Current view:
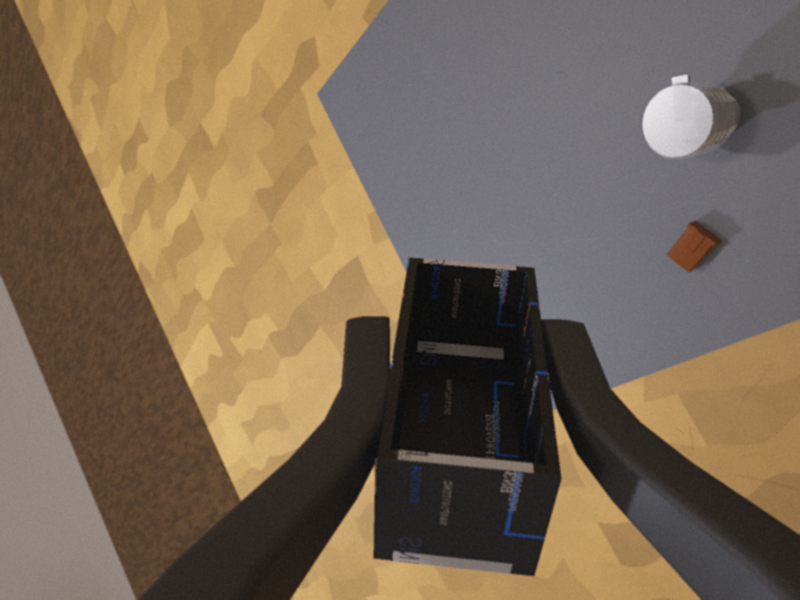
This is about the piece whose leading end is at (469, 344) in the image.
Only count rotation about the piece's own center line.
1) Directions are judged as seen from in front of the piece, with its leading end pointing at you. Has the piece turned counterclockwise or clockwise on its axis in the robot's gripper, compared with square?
clockwise
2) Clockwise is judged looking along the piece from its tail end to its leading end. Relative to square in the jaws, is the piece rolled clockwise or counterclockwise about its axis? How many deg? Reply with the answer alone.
counterclockwise, 7°
